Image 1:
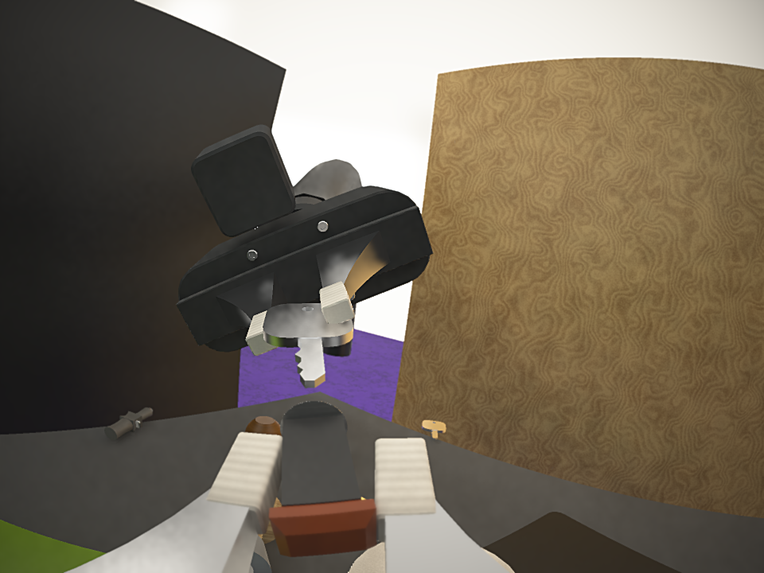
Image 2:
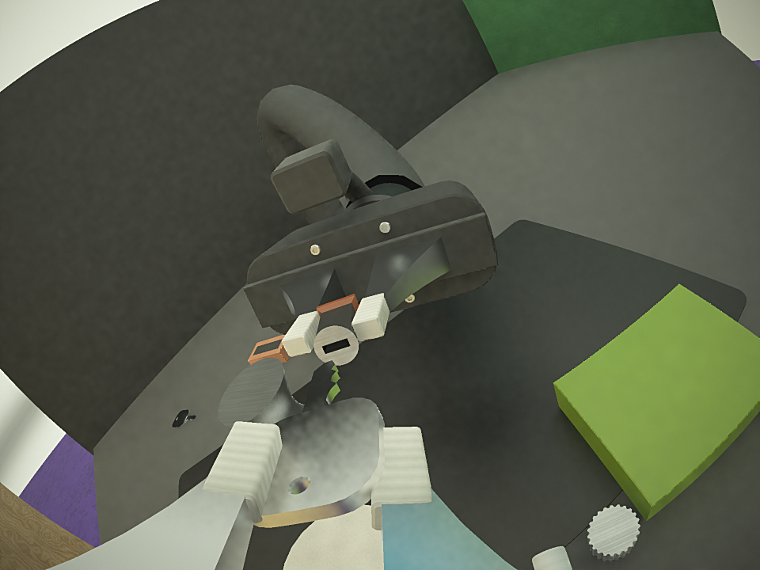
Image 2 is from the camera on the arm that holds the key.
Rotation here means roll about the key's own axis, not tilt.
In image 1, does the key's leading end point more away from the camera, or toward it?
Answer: Toward

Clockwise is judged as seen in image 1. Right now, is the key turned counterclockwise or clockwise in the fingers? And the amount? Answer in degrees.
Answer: Clockwise, 22°
